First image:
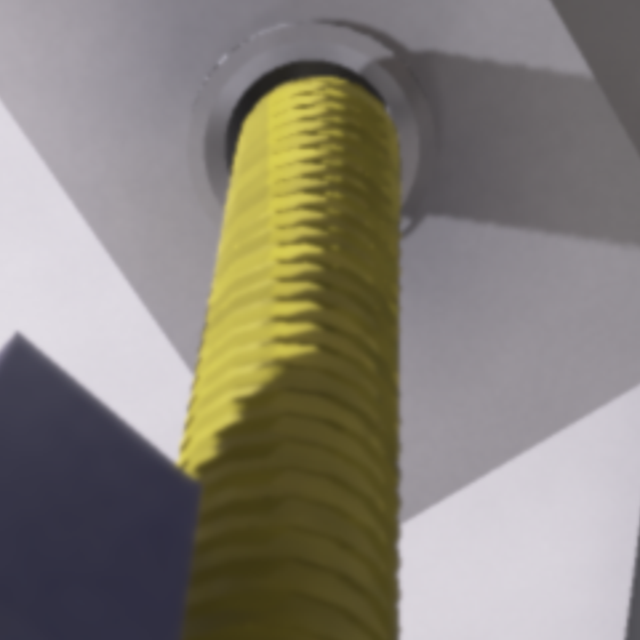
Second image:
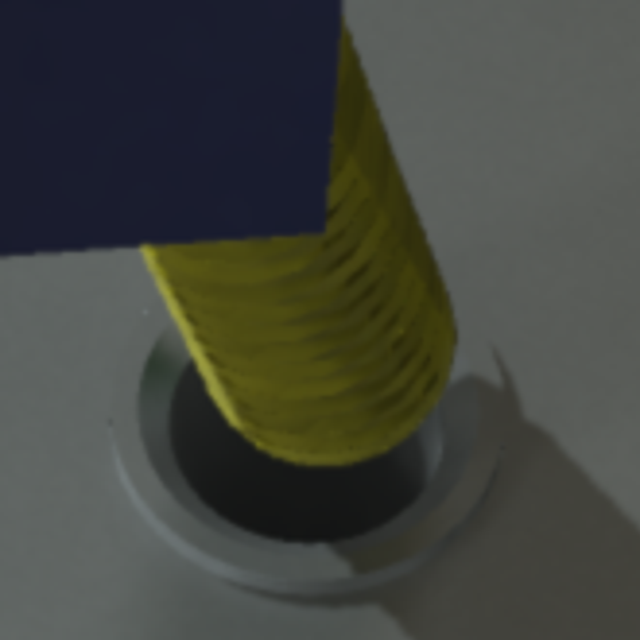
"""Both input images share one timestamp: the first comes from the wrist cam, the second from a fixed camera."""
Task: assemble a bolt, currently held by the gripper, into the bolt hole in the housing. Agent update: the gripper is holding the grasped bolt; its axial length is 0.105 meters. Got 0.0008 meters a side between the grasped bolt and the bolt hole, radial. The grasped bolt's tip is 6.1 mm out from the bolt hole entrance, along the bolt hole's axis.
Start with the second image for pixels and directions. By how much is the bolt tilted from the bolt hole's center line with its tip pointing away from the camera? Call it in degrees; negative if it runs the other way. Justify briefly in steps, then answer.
Tip at (333, 353)
10 mm back along its center line: (306, 291)
If it were straight, that would be at (341, 267)
The difference has a component of 23.1 px toward the camera
At about 14.01 px/mm, that's 23.1 / 14.01 = 1.6 mm
Its back end leans asin(1.6 / 10) = 9° that way, so its tip points away from the camera
Answer: 9

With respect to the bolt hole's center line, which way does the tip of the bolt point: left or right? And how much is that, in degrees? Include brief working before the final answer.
Tip at (333, 353)
10 mm back along its center line: (306, 291)
If it were straight, that would be at (341, 267)
The difference has a component of 32.7 px left
At about 16.54 px/mm, that's 32.7 / 16.54 = 2.0 mm
Its back end leans asin(2.0 / 10) = 12° that way, so its tip points right
Answer: Right, 12°

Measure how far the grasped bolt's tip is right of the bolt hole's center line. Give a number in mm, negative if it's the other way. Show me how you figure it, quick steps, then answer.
Tip at (333, 353), bolt hole at (307, 407)
Gap along the axis ≈ 6.1 mm
Pushed straight in, it lands at (329, 404)
Its miss has a component of 21.4 px right
Scale that way ≈ 15.83 px/mm
Offset = 21.4 / 15.83 = 1.4 mm
Answer: 1.4

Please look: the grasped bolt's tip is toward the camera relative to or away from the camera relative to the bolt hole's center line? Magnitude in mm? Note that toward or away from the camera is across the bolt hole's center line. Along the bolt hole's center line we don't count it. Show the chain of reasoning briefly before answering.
Tip at (333, 353), bolt hole at (307, 407)
Gap along the axis ≈ 6.1 mm
Pushed straight in, it lands at (329, 404)
Its miss has a component of 5.4 px away from the camera
Scale that way ≈ 13.57 px/mm
Offset = 5.4 / 13.57 = 0.4 mm
Answer: Away, 0.4 mm
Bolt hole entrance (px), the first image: (311, 150)
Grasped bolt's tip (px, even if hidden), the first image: (320, 150)
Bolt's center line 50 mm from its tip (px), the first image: (290, 445)
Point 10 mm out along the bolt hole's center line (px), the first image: (312, 169)
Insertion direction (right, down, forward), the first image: [0.00, -0.34, 0.94]
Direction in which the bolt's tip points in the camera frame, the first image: [0.06, -0.56, 0.83]
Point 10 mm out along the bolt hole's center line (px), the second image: (314, 324)
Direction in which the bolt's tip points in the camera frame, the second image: [0.25, 0.30, 0.92]
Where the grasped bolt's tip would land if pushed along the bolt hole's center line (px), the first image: (319, 139)

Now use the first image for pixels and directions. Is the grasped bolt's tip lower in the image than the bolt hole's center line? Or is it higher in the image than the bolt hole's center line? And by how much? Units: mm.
Higher, 1.1 mm

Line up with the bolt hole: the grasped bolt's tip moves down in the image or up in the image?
Down
